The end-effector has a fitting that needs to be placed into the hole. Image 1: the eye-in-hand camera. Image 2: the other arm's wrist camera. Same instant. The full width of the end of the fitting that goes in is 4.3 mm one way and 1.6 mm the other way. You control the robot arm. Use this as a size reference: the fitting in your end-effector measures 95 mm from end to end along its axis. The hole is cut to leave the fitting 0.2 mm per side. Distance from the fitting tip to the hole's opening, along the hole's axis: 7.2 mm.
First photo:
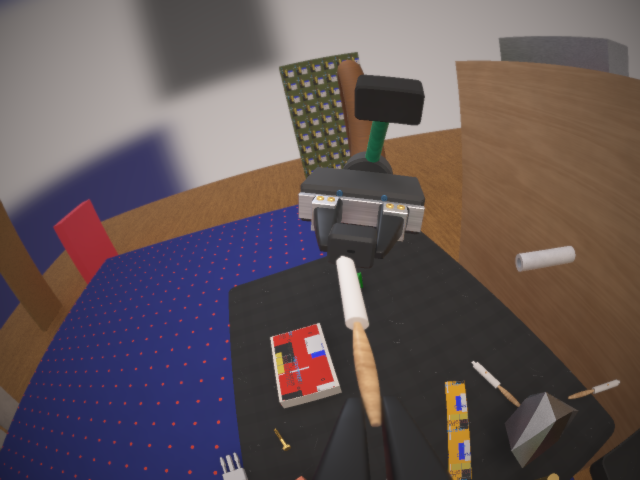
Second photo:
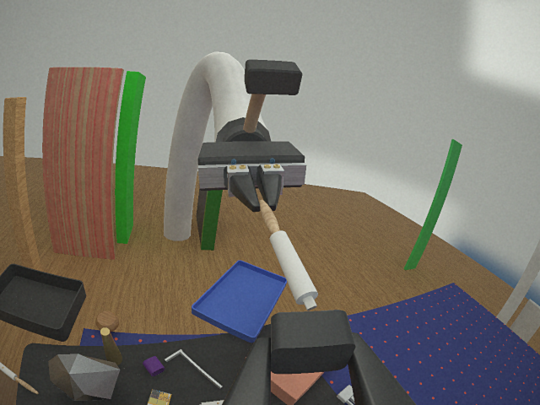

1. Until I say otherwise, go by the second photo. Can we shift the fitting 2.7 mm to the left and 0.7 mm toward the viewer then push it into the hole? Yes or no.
No. Tilt the fitting's rear end 13° to the right and 4° away from the viewer, pivoting on its tip. Turn it 19° anticlockwise, as seen from its rear end. Then make that move, and push it straight in.
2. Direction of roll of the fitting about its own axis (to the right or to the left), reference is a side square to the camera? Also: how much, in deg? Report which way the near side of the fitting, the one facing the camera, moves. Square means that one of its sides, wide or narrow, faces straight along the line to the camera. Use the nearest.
Unclear from this view: somewhere between 4° left and 32° right. A closer look or another angle would help.
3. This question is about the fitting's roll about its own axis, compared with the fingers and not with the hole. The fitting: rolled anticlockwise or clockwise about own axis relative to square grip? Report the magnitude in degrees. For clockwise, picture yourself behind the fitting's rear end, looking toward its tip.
Hard to tell from this view: somewhere between 31° clockwise and 4° anticlockwise. A closer look or another angle would help.
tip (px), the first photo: (344, 257)
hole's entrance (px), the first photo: (351, 251)
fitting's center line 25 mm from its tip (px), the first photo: (349, 285)
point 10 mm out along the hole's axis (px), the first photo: (348, 261)
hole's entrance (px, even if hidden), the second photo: (306, 322)
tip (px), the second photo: (312, 308)
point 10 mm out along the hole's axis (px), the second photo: (304, 302)
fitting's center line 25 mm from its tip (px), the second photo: (292, 267)
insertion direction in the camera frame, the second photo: [0.00, 0.43, -0.90]
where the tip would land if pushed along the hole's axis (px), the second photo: (314, 322)
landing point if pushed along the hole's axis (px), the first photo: (345, 251)
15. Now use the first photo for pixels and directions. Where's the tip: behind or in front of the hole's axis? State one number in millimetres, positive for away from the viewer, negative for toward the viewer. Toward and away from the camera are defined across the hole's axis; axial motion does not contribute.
0.5
